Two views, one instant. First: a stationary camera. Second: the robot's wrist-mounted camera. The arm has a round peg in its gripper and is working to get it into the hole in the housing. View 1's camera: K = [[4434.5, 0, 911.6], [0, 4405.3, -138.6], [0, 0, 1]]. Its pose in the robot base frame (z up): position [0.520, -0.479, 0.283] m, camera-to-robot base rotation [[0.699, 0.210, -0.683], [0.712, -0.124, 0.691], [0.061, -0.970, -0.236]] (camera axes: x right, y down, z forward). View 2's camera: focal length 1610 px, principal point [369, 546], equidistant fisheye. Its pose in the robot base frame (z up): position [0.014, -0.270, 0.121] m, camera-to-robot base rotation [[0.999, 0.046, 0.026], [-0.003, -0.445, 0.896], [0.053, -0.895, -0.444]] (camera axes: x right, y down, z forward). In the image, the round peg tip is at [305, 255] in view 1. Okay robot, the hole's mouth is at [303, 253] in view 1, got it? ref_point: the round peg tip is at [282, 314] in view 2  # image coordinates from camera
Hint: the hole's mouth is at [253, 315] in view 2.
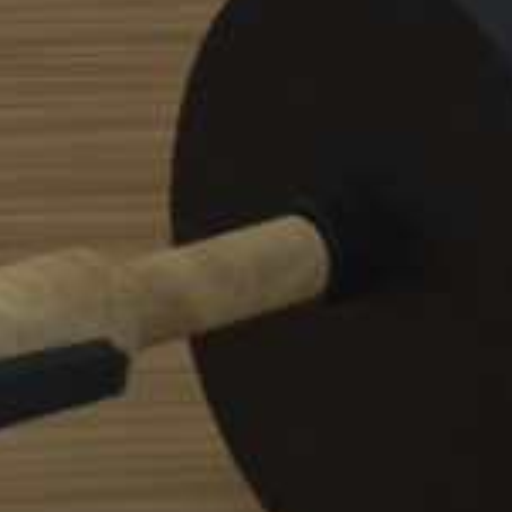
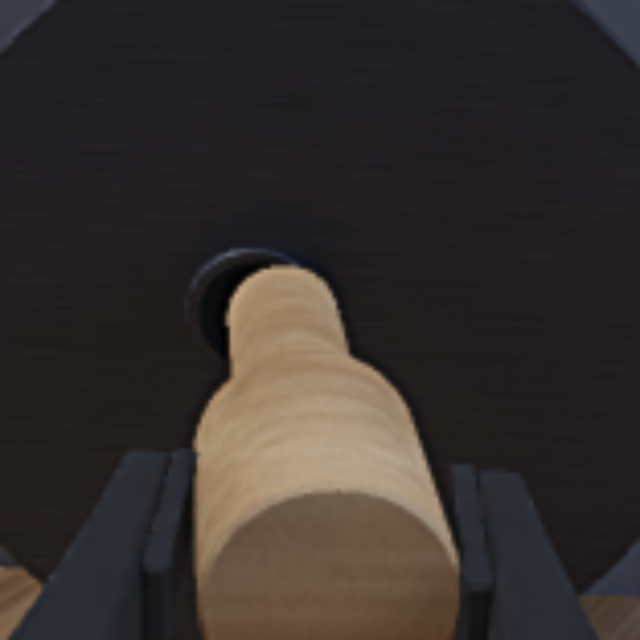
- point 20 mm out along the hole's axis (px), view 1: [195, 277]
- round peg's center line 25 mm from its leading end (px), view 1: [179, 292]
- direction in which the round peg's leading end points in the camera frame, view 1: [0.64, -0.15, 0.75]
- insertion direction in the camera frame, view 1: [0.71, -0.12, 0.69]
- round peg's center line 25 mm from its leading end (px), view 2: [295, 390]
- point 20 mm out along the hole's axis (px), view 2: [241, 371]
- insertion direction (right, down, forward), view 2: [0.00, -0.44, 0.90]
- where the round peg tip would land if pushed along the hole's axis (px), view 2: [283, 308]
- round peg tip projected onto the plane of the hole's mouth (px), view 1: [318, 253]

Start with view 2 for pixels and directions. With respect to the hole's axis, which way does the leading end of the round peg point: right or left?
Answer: left

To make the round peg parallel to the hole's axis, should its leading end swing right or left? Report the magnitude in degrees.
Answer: 5.8 degrees right

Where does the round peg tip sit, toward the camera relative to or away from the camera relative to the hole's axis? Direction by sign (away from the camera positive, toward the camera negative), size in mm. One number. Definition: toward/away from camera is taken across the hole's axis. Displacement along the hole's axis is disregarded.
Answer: -1.6
